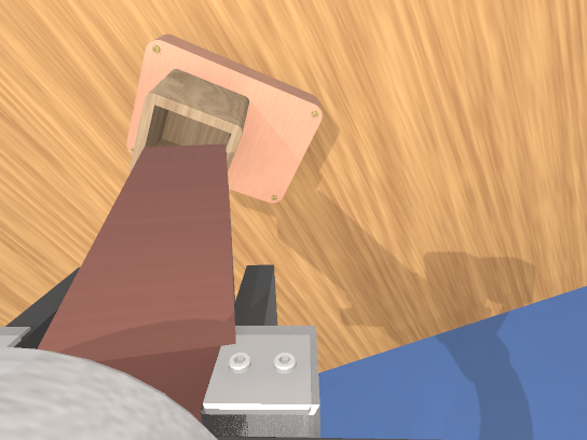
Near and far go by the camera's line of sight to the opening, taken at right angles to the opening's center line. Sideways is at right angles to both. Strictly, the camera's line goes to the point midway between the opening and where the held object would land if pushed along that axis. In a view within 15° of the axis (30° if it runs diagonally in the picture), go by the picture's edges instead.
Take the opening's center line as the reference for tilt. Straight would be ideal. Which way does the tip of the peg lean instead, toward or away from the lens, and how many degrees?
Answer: Away from the lens, 8°

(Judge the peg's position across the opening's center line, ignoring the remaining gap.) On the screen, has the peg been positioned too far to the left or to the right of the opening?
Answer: It has been positioned too far to the right.

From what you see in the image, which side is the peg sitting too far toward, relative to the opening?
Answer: The right

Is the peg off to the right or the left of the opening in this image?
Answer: The right

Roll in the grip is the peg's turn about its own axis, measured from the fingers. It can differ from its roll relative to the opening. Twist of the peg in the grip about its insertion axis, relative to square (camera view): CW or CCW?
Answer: CW

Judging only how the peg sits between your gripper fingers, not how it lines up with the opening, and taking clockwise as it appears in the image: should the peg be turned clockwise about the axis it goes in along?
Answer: No

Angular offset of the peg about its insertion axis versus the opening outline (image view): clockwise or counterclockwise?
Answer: counterclockwise

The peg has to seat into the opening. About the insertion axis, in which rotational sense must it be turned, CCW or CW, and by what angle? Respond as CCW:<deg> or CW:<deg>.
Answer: CW:22

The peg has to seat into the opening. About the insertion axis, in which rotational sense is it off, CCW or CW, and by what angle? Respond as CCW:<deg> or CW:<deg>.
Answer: CCW:22

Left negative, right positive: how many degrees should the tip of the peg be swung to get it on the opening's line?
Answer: 5°

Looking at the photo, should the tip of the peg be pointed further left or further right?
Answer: It should be pointed further right.

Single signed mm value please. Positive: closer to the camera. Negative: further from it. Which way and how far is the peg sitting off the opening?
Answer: -6.4

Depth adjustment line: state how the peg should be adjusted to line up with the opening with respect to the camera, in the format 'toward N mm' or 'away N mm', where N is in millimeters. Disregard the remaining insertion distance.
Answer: toward 6.4 mm

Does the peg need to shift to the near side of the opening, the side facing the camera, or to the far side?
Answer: near
